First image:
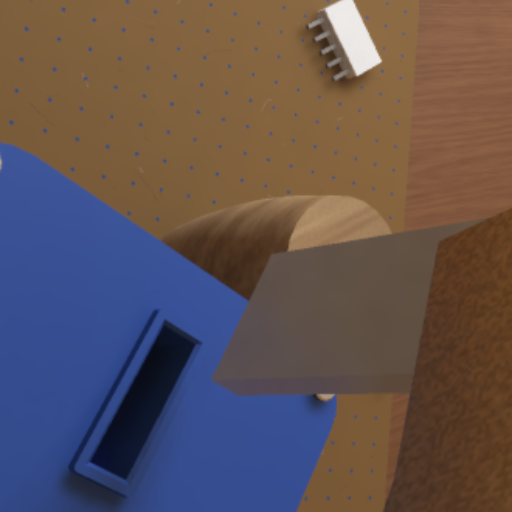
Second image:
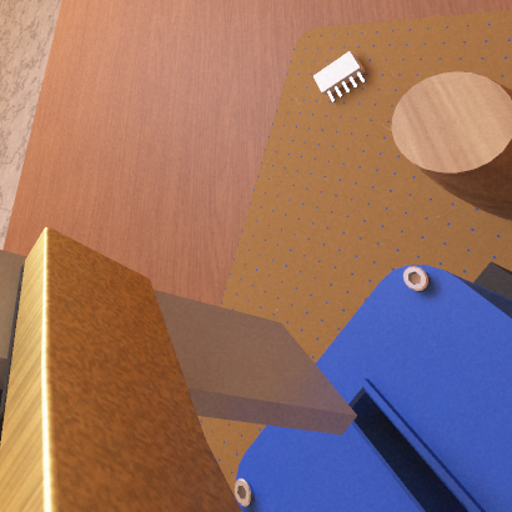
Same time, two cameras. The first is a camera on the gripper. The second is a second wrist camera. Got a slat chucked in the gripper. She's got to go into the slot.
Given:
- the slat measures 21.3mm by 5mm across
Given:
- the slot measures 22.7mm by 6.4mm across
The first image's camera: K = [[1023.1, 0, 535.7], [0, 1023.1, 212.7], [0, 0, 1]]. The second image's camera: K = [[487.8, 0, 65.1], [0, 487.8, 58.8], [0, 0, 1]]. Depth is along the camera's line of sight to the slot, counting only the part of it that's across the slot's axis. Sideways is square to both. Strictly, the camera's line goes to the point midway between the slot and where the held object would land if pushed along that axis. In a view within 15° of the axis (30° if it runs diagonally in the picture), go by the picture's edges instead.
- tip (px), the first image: [254, 323]
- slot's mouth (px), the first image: [147, 400]
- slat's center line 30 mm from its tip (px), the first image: [385, 310]
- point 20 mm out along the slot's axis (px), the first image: [221, 401]
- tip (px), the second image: [309, 374]
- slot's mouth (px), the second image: [401, 458]
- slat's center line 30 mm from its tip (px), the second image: [205, 352]
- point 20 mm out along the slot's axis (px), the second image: [339, 450]
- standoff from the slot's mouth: 14.8 mm
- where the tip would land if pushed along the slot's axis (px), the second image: [351, 383]
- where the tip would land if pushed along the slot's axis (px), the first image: [200, 327]
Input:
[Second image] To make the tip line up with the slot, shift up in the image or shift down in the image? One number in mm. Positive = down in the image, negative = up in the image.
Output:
11.5
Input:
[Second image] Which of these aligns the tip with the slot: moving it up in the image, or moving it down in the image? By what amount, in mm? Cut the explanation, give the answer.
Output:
down, 11.5 mm
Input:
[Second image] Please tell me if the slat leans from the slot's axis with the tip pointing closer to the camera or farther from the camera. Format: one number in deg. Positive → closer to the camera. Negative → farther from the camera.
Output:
1
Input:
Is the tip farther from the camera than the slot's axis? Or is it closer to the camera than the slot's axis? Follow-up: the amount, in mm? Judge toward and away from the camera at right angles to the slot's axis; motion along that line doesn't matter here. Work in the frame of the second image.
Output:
farther, 8.1 mm
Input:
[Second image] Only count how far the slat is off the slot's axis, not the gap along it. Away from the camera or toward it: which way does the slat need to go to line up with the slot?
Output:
toward
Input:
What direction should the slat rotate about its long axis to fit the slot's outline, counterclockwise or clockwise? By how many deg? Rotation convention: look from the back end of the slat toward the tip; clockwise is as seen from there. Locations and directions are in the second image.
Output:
clockwise, 1 degree
